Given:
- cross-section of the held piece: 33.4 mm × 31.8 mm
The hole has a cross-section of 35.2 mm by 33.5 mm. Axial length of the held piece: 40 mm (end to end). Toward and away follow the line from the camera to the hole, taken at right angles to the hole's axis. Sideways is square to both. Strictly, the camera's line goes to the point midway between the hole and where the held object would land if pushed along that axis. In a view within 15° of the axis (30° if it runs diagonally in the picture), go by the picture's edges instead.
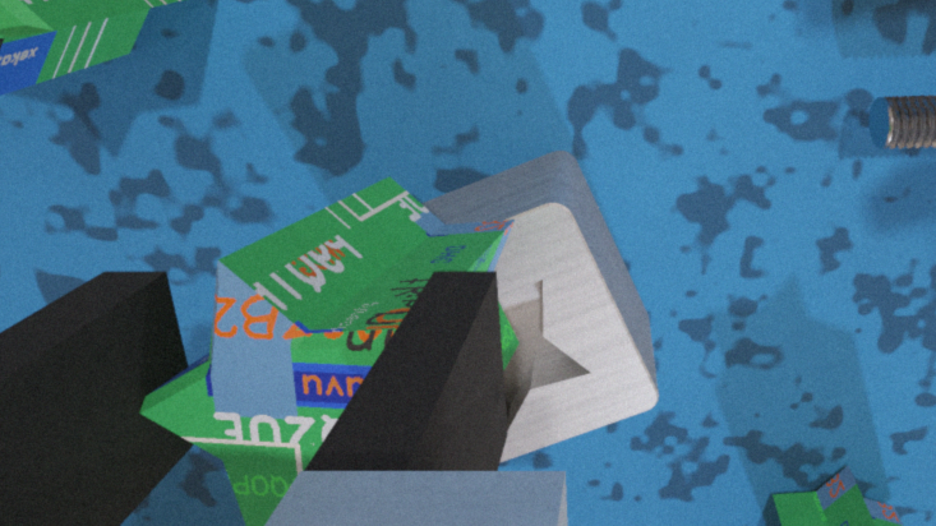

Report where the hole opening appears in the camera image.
[491, 356]
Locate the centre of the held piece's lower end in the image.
[432, 276]
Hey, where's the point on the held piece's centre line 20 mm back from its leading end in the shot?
[373, 333]
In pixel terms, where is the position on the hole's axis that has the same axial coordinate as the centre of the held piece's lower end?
[487, 375]
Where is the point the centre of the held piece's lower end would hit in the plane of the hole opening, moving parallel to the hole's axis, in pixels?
[440, 260]
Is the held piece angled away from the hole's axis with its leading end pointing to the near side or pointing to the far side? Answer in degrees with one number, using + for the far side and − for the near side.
7
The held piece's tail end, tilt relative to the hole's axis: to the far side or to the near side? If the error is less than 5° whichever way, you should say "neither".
near side
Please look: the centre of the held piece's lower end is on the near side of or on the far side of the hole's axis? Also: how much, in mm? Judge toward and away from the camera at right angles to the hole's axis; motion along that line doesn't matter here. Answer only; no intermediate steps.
16.4 mm to the near side
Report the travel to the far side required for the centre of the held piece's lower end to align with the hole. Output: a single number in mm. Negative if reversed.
16.4
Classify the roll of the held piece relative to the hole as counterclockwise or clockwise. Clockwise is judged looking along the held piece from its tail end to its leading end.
clockwise
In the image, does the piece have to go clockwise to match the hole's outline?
No.
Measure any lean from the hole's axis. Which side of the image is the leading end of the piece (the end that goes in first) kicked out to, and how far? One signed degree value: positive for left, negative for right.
-11°
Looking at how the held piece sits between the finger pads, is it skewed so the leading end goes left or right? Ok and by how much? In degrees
5° right
